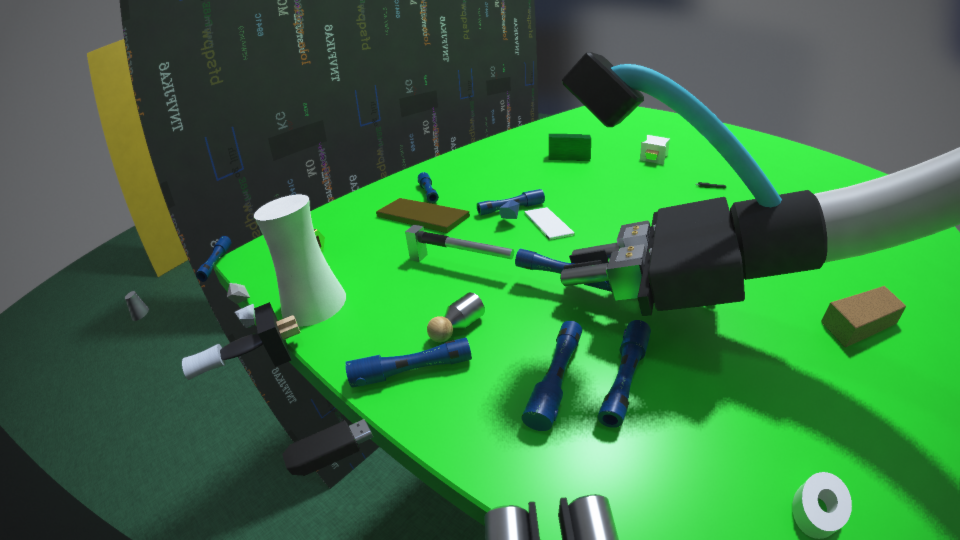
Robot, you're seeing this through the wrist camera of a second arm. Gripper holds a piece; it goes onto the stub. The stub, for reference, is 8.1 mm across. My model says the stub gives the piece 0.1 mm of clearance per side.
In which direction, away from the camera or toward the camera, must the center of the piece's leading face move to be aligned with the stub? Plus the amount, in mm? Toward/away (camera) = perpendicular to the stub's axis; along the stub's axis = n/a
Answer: Unclear from this view: somewhere between 4.0 mm toward and 5.0 mm away. A closer look or another angle would help.
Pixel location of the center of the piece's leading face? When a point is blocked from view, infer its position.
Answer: [518, 257]
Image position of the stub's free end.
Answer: [512, 254]
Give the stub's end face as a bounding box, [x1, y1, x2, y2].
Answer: [510, 249, 514, 259]
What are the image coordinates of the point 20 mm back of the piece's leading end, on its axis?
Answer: [543, 263]
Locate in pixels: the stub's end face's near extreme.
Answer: [510, 254]
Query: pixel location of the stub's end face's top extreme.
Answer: [513, 249]
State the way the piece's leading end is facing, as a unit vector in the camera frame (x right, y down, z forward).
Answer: [-0.90, -0.23, 0.38]
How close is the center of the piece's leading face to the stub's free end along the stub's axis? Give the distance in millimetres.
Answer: 5.2 mm
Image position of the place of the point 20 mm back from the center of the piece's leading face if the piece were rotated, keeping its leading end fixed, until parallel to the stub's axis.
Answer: [543, 262]
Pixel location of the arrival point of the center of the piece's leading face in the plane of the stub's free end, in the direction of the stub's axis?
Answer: [511, 256]
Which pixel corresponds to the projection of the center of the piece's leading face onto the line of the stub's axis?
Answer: [518, 255]
